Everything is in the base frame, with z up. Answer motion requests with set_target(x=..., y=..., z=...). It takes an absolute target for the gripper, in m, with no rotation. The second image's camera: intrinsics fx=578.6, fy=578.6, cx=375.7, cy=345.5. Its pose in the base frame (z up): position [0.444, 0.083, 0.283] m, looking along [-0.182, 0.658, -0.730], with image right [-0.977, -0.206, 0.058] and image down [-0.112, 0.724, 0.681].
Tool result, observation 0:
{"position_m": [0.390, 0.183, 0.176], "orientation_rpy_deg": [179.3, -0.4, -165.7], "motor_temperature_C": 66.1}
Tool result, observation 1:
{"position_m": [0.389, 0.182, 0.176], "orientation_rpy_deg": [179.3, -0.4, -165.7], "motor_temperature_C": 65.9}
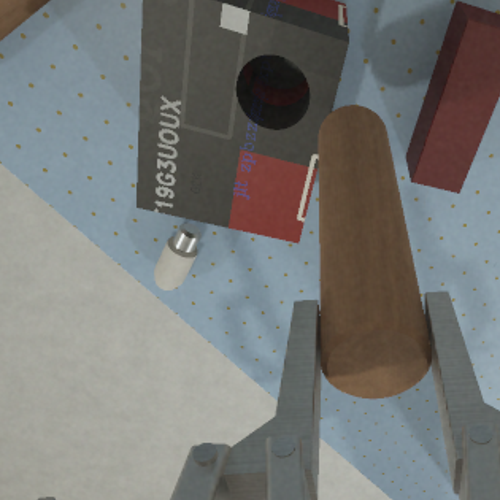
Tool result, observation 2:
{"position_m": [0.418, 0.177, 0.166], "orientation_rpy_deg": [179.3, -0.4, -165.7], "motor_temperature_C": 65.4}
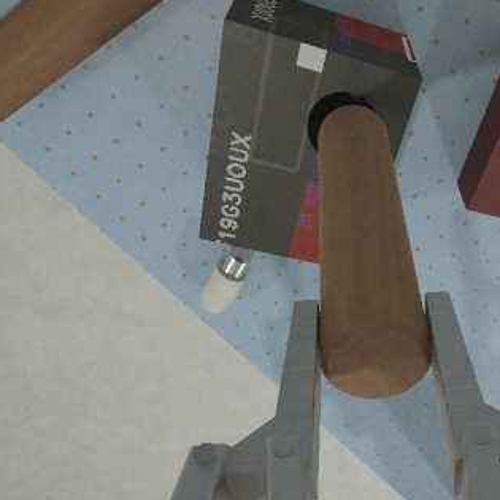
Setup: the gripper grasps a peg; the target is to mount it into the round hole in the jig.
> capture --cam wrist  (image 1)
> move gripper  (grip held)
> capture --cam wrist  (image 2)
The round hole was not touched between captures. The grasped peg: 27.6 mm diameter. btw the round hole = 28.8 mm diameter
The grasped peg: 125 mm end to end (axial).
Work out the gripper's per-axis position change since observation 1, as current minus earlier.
[0.029, -0.005, -0.010]
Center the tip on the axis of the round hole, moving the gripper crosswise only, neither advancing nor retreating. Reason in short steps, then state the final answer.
Now at [0.418, 0.177, 0.166]
Move by [0.004, -0.003, 0.000]
x: 0.418 + 0.004 = 0.422
y: 0.177 - 0.003 = 0.174
z: 0.166 + 0.000 = 0.166
Final answer: set_target(x=0.422, y=0.174, z=0.166)
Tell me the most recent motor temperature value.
65.4 C
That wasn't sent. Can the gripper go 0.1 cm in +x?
set_target(x=0.419, y=0.177, z=0.166)
